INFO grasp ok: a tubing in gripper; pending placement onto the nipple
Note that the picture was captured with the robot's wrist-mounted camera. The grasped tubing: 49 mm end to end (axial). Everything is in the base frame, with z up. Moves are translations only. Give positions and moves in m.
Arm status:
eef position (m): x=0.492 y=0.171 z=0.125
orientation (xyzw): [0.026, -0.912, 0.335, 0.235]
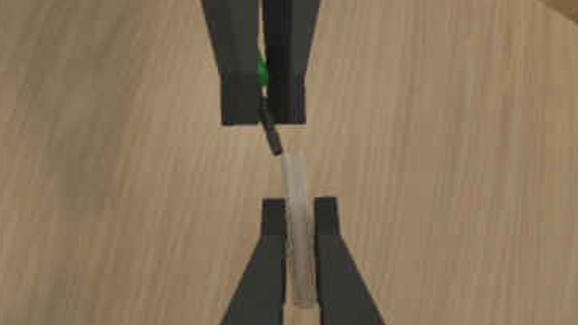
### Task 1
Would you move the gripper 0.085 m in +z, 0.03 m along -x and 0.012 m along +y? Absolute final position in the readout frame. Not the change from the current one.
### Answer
x=0.462 y=0.183 z=0.210
